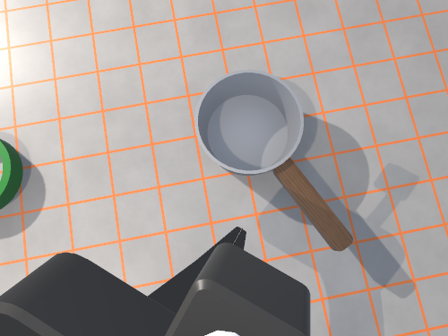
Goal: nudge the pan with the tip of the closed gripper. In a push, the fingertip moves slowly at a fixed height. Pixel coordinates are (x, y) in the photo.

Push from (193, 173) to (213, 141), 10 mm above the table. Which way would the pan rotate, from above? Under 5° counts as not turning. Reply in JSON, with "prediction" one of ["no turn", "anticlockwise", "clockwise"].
{"prediction": "clockwise"}
